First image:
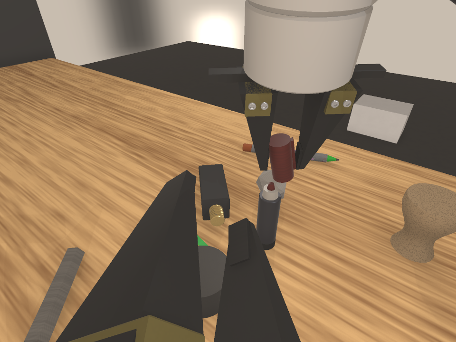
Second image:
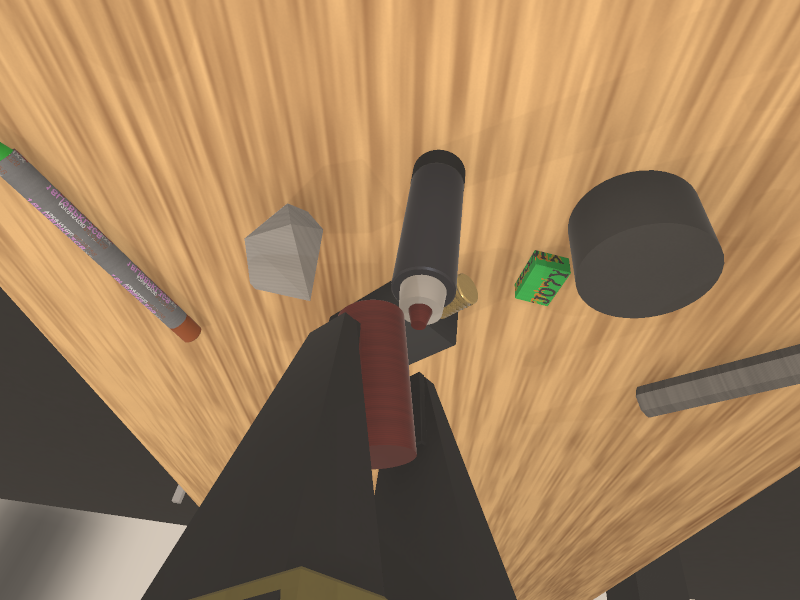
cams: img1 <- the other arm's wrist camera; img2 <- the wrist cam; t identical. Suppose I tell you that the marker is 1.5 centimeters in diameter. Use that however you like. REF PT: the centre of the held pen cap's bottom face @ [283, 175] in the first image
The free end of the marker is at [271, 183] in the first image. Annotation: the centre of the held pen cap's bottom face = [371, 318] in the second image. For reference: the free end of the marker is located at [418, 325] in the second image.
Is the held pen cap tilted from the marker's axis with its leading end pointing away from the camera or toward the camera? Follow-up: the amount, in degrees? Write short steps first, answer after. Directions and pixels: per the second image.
If it were straight, the held pen cap would be seen about 52° from end-on
It's seen about 58° from end-on
Its rear end leans 58 - 52 = 6° away from the camera, so its leading end points toward the camera
Final answer: 6° toward
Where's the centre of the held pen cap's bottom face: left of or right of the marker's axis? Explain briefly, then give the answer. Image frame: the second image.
Leading end at [371, 318], marker at [418, 325]
Gap along the axis ≈ 2.4 mm
Pushed straight on, it lands at [372, 311]
Its miss has a component of 47.8 px left
Scale that way ≈ 3.36 px/mm
Offset = 47.8 / 3.36 = 14.2 mm
Final answer: left
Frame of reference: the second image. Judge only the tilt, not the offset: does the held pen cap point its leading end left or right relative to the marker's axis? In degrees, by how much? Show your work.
Leading end at [371, 318]
30 mm back along its center line: [375, 416]
If it were straight, that would be at [350, 409]
The difference has a component of 24.9 px right
At about 3.93 px/mm, that's 24.9 / 3.93 = 6.3 mm
Its rear end leans asin(6.3 / 30) = 12° that way, so its leading end points left
Final answer: 12° left
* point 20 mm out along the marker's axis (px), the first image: [273, 165]
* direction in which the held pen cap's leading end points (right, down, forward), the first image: [0.22, 0.74, 0.63]
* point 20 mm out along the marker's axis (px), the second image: [410, 382]
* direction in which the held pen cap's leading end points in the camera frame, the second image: [-0.07, -0.82, 0.56]
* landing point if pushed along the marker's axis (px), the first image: [282, 177]
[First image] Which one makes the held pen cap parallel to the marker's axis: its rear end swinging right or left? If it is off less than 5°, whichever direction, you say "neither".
right
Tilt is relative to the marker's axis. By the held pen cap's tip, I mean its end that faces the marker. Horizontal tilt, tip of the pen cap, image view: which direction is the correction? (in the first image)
Left
